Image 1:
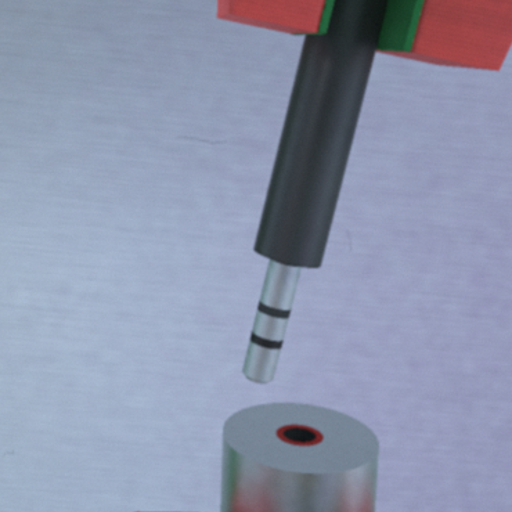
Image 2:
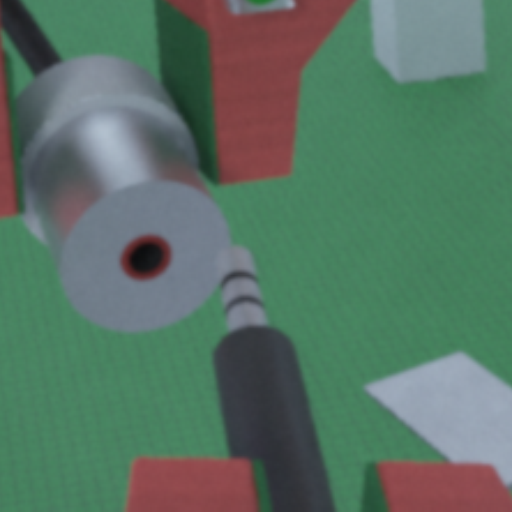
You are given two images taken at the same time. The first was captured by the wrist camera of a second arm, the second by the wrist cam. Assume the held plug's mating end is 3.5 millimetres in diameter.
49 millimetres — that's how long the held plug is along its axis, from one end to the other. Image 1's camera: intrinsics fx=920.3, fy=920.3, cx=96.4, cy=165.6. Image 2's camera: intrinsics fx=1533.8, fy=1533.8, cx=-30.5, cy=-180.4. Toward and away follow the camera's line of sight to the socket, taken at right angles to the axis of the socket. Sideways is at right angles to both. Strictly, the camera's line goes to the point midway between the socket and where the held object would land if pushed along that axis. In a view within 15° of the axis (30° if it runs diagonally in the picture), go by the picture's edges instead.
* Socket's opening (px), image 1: (299, 435)
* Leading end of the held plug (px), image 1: (256, 379)
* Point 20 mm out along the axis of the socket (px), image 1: (306, 269)
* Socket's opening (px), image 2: (146, 257)
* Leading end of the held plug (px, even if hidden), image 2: (233, 257)
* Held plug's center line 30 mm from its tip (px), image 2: (285, 502)
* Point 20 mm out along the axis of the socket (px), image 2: (209, 389)
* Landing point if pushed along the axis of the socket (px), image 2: (203, 205)
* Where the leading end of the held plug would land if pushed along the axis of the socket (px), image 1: (253, 455)

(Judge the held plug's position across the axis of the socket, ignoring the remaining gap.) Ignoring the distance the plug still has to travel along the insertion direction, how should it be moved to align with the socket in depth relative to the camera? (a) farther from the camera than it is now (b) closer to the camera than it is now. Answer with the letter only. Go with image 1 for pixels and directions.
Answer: a

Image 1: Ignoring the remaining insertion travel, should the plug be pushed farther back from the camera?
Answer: Yes.

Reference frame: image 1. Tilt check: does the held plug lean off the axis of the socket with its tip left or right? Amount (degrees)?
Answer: Left, 11°

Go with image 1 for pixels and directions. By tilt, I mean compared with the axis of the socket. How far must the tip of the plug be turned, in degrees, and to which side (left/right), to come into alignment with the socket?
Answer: 11 degrees, right

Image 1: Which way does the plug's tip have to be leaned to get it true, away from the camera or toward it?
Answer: Away

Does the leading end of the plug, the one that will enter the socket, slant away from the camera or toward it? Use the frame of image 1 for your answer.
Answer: toward

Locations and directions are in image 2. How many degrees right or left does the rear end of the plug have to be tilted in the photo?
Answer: 11° right.

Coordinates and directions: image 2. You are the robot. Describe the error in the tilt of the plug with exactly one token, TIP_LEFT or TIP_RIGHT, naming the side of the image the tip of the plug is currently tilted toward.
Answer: TIP_RIGHT

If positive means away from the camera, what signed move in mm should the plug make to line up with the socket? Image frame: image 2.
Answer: +2 mm

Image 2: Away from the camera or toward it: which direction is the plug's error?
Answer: Toward the camera.
